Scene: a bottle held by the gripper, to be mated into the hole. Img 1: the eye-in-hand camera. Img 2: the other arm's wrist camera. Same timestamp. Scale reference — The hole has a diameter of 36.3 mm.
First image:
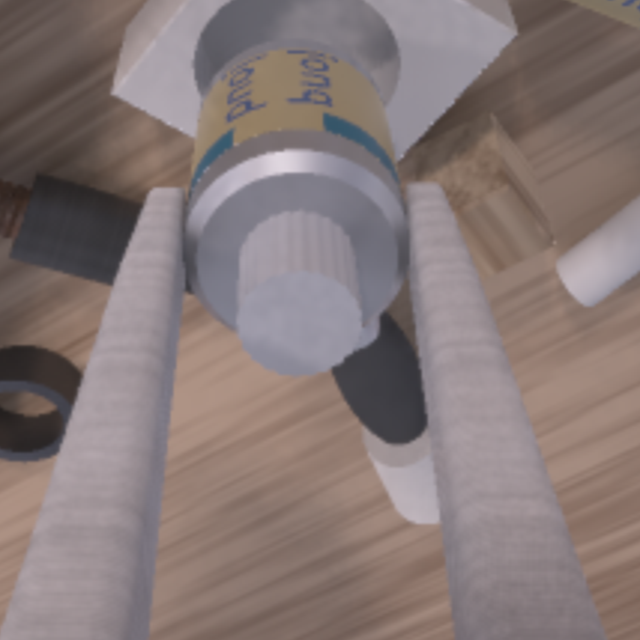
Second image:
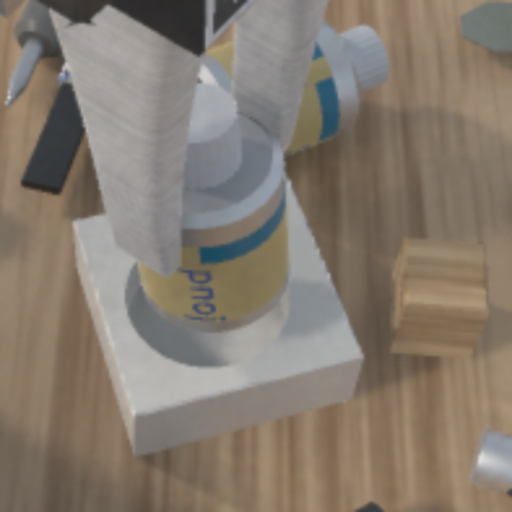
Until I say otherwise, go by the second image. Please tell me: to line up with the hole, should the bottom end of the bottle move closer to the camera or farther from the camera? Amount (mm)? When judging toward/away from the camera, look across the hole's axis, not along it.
Farther, 2 mm
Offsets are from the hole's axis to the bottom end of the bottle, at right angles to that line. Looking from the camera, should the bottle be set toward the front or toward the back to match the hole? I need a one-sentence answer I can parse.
It should be set toward the back.
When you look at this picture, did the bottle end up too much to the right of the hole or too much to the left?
right
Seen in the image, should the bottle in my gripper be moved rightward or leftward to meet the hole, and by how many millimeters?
Leftward, 2 mm
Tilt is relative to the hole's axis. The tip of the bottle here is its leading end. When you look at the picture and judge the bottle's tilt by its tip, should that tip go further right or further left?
The tip should go further left.
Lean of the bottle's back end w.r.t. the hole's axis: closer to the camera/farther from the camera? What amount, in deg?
Farther, 6 degrees
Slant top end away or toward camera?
toward
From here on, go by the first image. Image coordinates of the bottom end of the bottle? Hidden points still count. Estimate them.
(292, 118)
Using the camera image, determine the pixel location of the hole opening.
(297, 68)
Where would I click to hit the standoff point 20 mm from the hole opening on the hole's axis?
(298, 146)
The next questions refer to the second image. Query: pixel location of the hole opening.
(207, 294)
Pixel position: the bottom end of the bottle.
(216, 278)
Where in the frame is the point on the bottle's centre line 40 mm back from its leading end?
(199, 145)
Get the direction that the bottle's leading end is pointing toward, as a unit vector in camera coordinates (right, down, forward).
[0.10, 0.61, 0.79]
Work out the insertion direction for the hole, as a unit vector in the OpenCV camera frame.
[-0.01, 0.52, 0.85]
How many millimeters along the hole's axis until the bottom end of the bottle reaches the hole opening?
10 mm
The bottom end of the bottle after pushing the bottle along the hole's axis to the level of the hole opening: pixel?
(214, 303)
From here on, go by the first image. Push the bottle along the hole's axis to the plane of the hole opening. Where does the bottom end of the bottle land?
(291, 79)
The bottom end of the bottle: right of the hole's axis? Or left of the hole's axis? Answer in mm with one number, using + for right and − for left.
-1
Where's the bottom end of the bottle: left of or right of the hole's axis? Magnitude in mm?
Left, 1 mm
